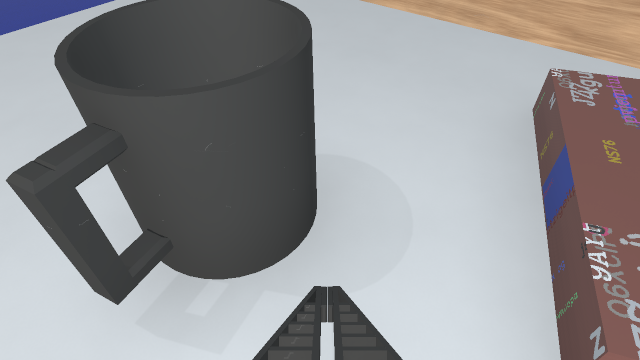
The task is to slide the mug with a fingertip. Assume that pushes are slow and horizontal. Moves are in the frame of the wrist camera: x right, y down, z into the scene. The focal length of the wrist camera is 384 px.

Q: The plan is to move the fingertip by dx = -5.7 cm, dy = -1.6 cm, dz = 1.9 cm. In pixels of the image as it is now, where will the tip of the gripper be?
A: (190, 241)

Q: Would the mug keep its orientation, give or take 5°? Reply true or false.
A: false
